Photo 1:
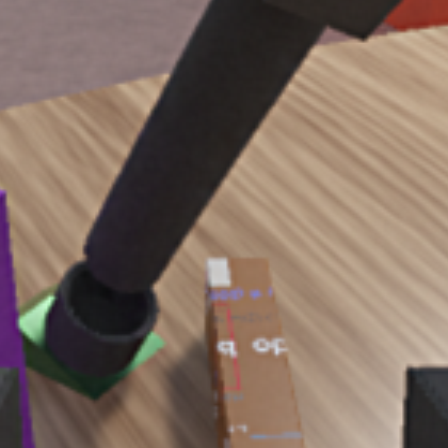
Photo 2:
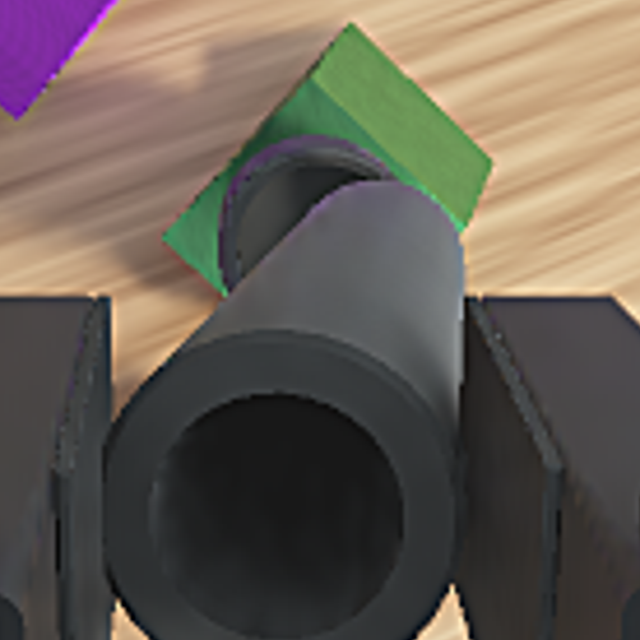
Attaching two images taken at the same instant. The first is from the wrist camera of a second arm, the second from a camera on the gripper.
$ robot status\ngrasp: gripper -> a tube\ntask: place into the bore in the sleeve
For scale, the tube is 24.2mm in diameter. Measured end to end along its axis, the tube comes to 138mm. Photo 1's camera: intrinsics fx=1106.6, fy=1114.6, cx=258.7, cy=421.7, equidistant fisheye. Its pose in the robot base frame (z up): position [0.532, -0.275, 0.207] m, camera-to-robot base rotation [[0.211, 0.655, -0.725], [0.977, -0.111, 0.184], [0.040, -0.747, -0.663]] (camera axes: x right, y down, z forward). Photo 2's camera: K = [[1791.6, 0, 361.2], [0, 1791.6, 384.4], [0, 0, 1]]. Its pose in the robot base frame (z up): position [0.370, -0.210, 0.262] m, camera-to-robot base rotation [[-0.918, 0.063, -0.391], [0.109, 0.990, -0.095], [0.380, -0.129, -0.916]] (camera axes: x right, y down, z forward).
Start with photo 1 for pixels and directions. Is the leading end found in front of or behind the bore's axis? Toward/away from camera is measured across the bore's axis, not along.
behind
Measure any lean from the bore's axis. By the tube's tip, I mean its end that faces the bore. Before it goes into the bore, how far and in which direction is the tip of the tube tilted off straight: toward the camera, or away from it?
8° away from the camera
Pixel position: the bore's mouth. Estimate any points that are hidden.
(110, 298)
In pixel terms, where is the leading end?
(124, 254)
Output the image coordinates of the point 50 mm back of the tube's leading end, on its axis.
(183, 153)
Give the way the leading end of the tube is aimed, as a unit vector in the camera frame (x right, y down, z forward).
[-0.39, 0.38, 0.84]
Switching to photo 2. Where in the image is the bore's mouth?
(321, 250)
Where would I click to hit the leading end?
(378, 266)
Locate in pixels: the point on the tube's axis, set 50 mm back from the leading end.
(357, 318)
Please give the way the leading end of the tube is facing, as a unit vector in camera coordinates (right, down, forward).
[0.06, -0.18, 0.98]
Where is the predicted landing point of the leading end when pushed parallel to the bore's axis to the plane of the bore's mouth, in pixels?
(371, 254)
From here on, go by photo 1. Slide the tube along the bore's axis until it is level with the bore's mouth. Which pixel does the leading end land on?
(112, 278)
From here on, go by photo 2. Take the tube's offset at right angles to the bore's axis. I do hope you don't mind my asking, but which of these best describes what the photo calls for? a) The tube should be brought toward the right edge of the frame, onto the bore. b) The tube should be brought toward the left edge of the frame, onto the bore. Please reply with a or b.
b
